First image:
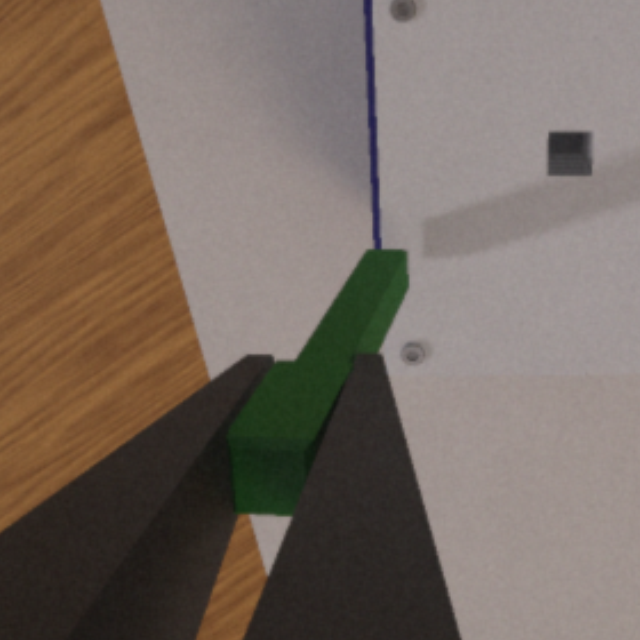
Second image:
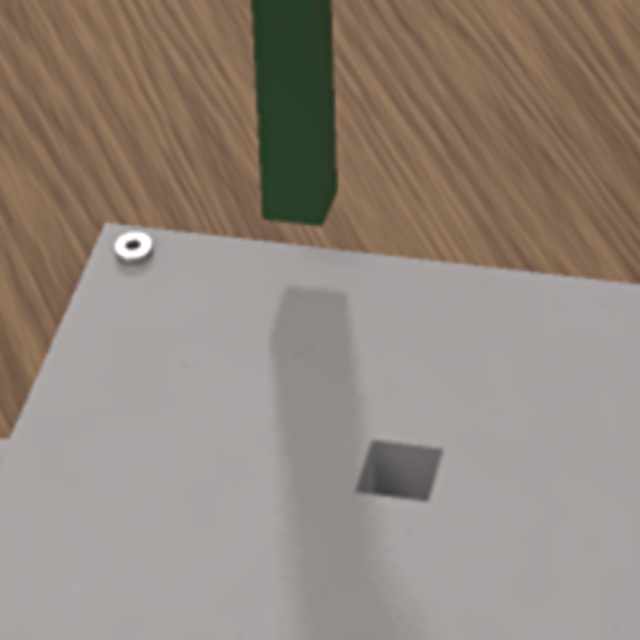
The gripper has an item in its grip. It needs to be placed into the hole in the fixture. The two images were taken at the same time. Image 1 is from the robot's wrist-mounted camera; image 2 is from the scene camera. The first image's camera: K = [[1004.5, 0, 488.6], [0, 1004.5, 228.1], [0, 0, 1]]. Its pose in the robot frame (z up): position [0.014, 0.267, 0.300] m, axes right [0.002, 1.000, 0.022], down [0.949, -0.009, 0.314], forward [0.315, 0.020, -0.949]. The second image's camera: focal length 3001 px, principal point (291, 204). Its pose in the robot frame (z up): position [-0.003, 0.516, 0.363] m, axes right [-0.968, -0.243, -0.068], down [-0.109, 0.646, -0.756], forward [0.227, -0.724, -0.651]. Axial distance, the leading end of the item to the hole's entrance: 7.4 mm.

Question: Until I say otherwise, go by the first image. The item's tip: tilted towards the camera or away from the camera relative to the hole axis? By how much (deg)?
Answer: 0 deg

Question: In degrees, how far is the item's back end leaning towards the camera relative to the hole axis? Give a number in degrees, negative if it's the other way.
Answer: 0

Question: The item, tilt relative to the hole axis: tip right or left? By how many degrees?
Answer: right, 7 deg

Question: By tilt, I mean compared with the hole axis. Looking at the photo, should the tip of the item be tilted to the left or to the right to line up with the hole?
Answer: To the left.

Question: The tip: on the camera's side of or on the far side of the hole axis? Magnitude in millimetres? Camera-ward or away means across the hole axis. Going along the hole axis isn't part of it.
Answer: far side, 18.3 mm

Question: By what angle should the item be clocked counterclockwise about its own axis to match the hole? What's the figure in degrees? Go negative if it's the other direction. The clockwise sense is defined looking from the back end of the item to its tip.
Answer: 0
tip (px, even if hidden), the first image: (388, 267)
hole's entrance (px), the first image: (570, 154)
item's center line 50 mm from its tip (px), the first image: (318, 393)
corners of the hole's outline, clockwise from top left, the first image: (548, 131), (593, 131), (592, 175), (547, 176)
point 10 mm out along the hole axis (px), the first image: (575, 167)
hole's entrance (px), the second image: (399, 470)
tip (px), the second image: (300, 208)
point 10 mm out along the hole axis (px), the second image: (395, 407)
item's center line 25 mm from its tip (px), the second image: (293, 31)
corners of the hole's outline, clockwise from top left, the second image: (371, 439), (444, 448), (428, 502), (354, 492)
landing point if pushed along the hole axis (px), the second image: (304, 253)
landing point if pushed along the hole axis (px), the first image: (391, 254)

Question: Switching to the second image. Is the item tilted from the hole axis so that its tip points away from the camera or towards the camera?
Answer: towards

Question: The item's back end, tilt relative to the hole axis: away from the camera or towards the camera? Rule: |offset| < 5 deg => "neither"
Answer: away

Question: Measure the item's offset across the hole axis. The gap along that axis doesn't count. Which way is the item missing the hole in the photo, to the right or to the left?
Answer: It's missing it to the left.

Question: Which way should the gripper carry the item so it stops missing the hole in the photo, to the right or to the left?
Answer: It should carry it to the right.
